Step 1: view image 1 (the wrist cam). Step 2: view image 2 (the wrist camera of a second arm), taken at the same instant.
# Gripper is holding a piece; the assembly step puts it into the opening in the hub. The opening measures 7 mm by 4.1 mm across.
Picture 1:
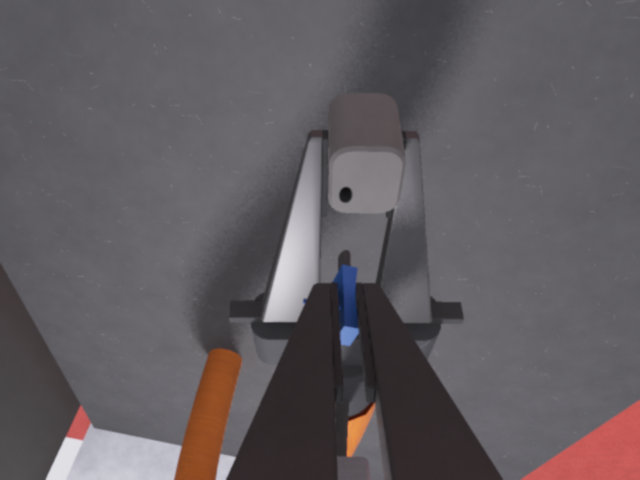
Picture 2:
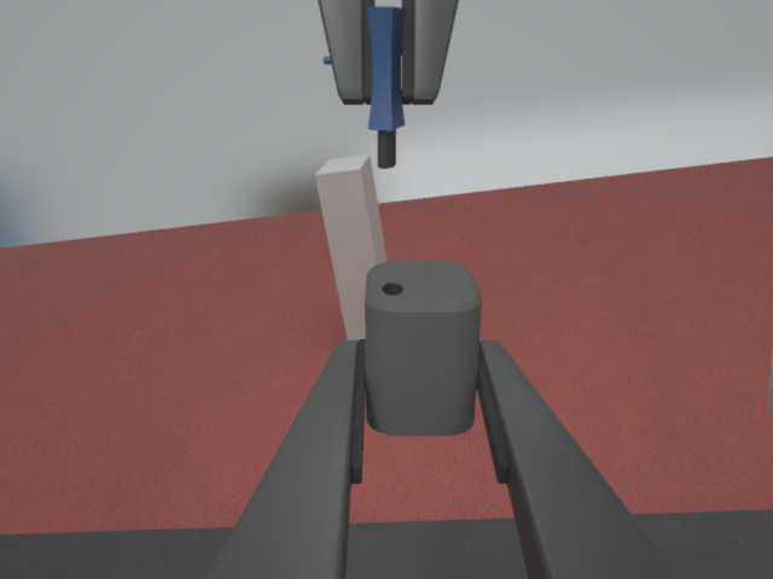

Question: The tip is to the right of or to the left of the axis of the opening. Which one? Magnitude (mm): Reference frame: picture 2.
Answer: 1.3 mm left

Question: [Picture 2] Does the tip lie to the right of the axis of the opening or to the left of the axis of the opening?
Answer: Left

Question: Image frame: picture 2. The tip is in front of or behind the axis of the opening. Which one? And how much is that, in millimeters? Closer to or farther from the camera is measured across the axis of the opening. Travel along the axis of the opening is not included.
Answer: 0.7 mm in front

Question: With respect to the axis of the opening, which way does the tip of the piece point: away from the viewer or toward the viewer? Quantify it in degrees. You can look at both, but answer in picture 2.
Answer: 0°

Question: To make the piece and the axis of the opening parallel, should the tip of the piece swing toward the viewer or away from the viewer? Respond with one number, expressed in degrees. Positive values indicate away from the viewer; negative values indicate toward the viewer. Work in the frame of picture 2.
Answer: 0

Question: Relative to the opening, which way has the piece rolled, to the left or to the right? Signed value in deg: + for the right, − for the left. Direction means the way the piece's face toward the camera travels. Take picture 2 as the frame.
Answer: -17

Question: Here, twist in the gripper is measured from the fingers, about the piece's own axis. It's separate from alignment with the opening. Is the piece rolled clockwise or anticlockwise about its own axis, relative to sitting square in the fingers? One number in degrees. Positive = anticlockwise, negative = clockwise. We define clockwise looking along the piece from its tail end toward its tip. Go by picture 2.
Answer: -17

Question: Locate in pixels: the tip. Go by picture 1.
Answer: [344, 256]

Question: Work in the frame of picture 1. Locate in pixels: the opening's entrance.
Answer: [345, 195]

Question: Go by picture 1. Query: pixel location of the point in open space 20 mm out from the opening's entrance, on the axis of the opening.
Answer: [347, 240]

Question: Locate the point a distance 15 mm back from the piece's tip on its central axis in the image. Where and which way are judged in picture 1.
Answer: [345, 296]

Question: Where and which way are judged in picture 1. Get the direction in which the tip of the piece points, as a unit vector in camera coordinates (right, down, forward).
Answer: [0.00, -0.76, 0.66]

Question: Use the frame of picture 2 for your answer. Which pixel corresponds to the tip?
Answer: [386, 166]

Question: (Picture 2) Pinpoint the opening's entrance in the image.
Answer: [392, 288]

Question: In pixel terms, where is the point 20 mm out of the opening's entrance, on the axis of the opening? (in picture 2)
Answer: [393, 194]

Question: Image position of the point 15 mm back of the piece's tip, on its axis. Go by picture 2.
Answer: [387, 84]

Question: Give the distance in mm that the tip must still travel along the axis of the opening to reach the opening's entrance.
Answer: 25.8 mm

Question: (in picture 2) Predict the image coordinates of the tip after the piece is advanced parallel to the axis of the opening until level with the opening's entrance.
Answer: [386, 290]

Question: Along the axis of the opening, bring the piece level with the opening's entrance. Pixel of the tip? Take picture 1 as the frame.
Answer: [341, 196]
